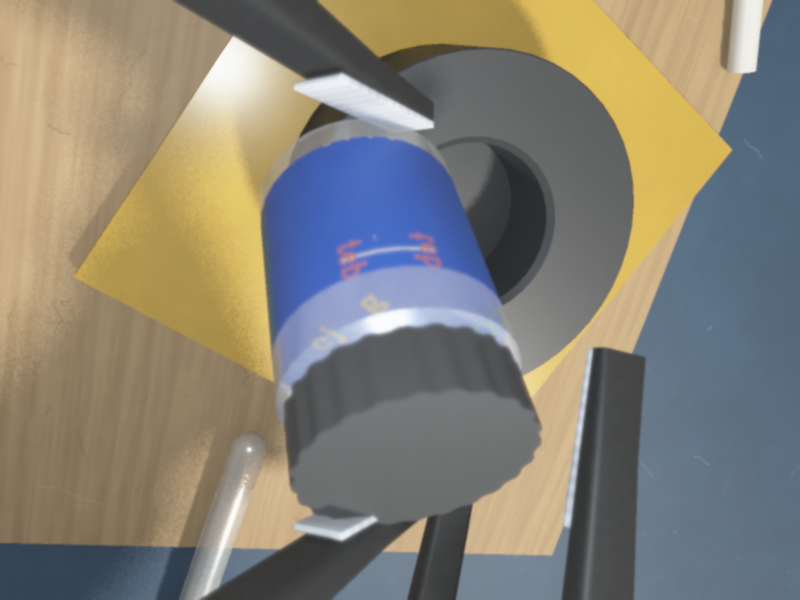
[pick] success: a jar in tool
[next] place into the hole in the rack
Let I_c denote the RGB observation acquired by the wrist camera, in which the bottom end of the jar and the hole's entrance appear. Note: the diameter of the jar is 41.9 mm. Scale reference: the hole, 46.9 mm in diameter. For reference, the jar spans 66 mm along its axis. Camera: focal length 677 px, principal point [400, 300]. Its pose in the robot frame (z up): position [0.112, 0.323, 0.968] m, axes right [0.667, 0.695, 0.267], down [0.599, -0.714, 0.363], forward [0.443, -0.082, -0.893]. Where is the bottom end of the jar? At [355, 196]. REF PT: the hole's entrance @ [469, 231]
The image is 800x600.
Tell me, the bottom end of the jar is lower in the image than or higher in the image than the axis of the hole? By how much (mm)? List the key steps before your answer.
Leading end at [355, 196], hole at [469, 231]
Gap along the axis ≈ 20.3 mm
Pushed straight in, it lands at [338, 178]
Its miss has a component of 62.5 px toward the top of the picture
Scale that way ≈ 3.8 px/mm
Offset = 62.5 / 3.8 = 16.4 mm
So: Higher, 16.4 mm
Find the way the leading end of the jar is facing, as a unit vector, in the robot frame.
[-0.27, 0.33, -0.90]
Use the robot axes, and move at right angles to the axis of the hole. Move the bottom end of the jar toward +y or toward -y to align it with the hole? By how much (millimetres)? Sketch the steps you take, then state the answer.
Move to the right ≈ 35.1 mm, along [0.69, 0.72, 0.00]
Move toward the bottom of the picture ≈ 16.4 mm, along [0.72, -0.69, 0.00]
y: 35.1 × 0.72 + 16.4 × -0.69 = 14.0 mm
So: +y, 14.0 mm
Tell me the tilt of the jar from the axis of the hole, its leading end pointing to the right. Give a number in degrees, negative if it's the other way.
+3
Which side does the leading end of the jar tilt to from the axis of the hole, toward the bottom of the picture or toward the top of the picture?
Up
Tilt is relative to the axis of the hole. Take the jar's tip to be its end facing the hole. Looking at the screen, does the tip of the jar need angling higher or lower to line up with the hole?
Lower
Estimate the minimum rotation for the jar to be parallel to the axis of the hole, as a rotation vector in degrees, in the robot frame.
[-20, -16, 0]
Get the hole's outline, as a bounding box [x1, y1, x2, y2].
[385, 143, 548, 312]
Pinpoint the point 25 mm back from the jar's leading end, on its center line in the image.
[374, 277]
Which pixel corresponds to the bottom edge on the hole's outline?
[466, 312]
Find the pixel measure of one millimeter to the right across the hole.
3.5
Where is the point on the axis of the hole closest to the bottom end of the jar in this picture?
[499, 254]
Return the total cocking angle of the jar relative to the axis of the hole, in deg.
25 degrees
